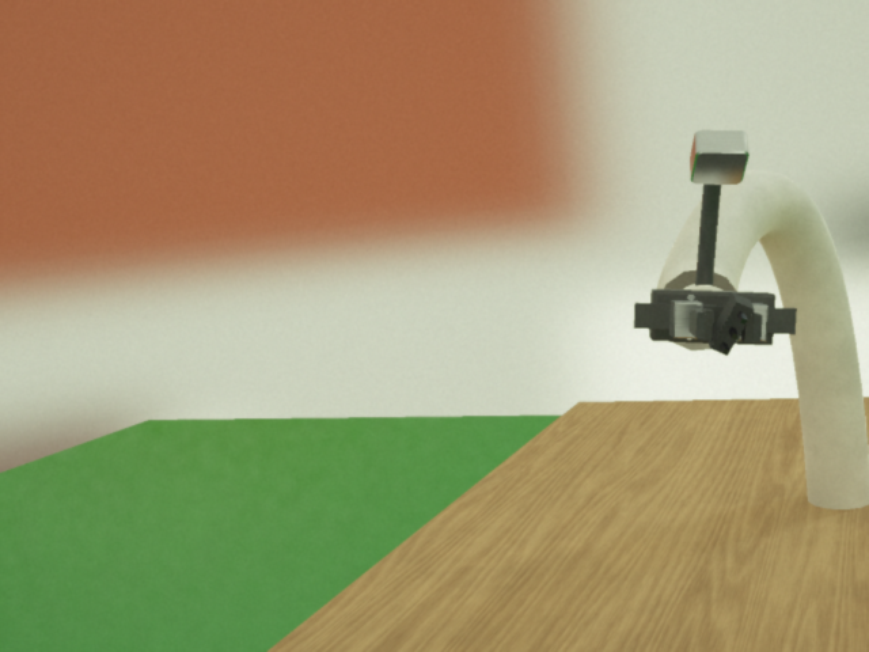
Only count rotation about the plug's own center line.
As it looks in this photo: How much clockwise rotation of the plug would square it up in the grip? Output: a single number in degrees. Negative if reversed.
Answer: -23
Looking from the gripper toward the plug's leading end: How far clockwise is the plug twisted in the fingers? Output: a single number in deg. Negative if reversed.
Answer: -23
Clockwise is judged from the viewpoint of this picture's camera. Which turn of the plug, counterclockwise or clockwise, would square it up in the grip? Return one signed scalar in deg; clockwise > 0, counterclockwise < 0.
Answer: -23
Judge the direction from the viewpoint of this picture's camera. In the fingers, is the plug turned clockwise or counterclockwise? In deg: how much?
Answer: Clockwise, 23°
